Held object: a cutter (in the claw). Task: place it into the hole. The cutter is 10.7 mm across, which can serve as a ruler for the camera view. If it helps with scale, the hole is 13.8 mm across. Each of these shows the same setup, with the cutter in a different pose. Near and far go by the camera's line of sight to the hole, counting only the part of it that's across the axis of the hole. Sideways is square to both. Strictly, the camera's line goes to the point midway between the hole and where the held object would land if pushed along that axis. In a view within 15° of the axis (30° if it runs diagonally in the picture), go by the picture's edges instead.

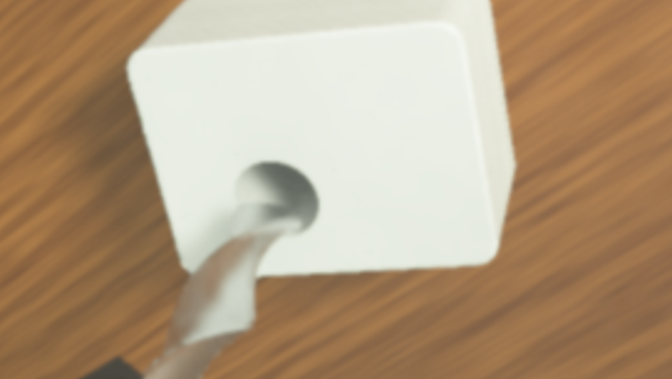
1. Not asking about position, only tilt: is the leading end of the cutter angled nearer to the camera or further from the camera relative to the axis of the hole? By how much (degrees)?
0°
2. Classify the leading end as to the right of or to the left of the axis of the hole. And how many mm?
0.0 mm
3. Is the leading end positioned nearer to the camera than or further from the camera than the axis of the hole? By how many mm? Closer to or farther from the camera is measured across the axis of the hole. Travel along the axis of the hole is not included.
0.0 mm
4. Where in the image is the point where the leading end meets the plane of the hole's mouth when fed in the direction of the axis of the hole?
[276, 199]

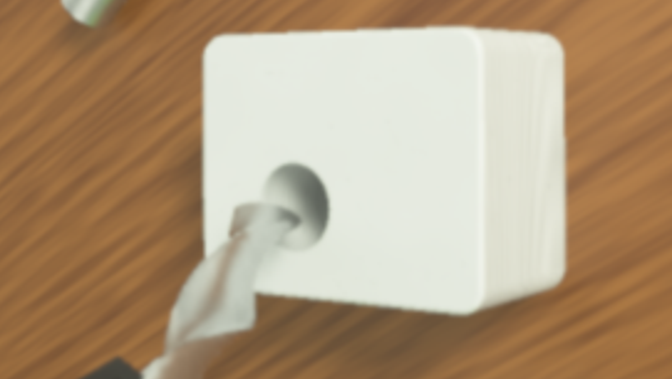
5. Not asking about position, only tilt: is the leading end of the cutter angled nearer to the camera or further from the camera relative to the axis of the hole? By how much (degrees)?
Further, 18°
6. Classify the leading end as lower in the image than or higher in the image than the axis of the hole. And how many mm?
Lower, 0.9 mm
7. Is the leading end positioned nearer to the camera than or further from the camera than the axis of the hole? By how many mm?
Further, 1.6 mm
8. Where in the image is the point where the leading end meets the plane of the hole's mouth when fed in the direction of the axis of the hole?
[286, 213]

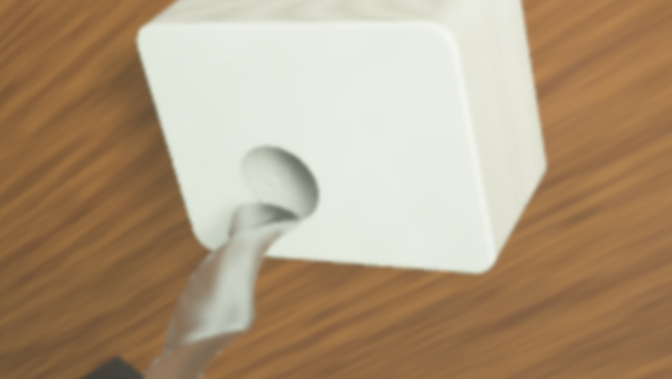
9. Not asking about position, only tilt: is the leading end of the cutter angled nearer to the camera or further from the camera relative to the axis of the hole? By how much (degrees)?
Further, 11°
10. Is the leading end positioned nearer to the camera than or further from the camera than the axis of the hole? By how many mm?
Further, 3.2 mm
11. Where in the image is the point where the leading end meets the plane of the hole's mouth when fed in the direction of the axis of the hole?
[278, 203]

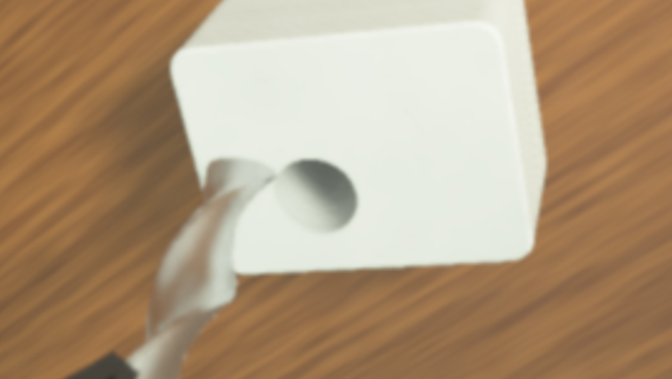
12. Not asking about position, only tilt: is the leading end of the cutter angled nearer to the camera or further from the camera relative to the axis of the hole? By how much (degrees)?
Nearer, 6°
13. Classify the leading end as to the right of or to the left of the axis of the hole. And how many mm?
Left, 11.7 mm
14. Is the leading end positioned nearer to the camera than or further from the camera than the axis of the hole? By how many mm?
Nearer, 4.5 mm
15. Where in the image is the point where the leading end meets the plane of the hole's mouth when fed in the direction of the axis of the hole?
[261, 139]

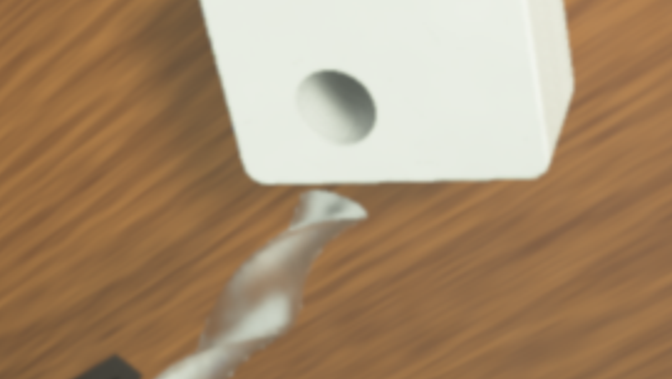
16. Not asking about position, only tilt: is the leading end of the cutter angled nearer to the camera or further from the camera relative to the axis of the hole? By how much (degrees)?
Nearer, 5°
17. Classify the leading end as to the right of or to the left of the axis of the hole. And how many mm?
Right, 7.8 mm
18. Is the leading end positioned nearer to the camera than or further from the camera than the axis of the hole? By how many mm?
Further, 2.9 mm
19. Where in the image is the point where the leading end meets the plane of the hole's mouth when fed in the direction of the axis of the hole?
[368, 147]

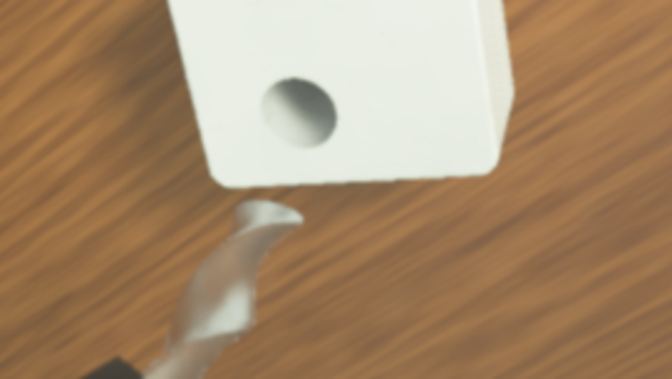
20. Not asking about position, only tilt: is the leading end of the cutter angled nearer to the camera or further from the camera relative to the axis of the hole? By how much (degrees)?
0°
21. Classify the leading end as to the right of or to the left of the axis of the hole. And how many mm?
Right, 3.8 mm
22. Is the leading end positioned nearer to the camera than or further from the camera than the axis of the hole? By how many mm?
Further, 0.8 mm
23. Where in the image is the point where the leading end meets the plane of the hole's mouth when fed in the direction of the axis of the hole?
[316, 128]

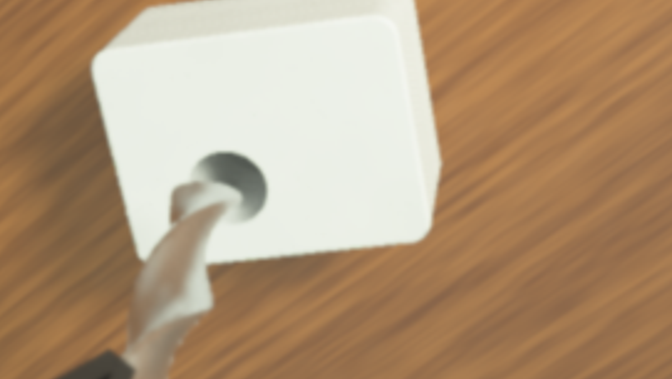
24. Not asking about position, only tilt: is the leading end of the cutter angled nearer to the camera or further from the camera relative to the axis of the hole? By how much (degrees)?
Nearer, 5°
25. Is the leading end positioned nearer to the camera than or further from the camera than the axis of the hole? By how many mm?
Nearer, 8.6 mm
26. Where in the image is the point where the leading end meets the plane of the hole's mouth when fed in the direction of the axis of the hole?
[237, 140]

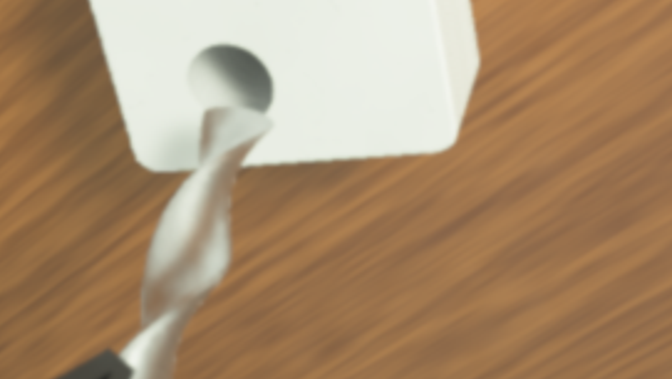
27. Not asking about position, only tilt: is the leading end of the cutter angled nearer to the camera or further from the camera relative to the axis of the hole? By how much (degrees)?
Nearer, 15°
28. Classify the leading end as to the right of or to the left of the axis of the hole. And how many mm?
Right, 3.8 mm
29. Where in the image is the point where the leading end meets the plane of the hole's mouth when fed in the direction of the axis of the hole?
[256, 91]
